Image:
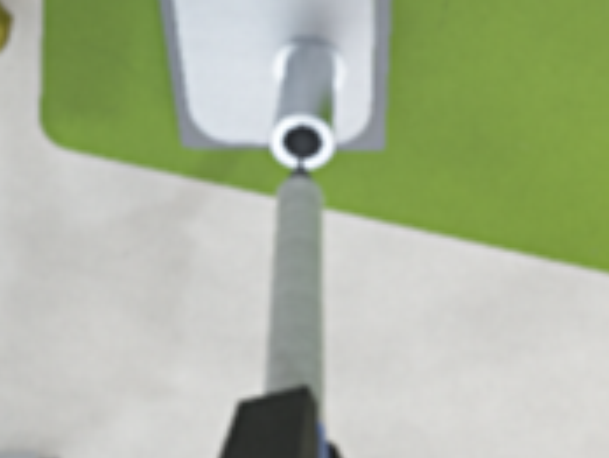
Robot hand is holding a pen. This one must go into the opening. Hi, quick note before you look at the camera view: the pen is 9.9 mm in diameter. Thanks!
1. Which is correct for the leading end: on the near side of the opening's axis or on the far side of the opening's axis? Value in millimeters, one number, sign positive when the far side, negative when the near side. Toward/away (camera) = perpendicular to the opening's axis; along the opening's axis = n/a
0
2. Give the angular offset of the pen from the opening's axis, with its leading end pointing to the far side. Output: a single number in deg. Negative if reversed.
+3
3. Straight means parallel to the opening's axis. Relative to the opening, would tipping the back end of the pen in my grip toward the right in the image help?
No
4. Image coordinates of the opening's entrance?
(302, 142)
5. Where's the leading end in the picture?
(300, 160)
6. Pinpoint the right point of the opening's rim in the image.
(324, 145)
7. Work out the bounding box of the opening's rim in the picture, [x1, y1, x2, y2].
[279, 123, 324, 161]
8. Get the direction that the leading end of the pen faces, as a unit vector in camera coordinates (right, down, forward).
[-0.04, -0.60, 0.80]
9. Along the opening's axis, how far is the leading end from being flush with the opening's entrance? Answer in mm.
8 mm
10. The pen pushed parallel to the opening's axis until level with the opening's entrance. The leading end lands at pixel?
(302, 142)
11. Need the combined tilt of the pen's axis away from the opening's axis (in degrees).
4
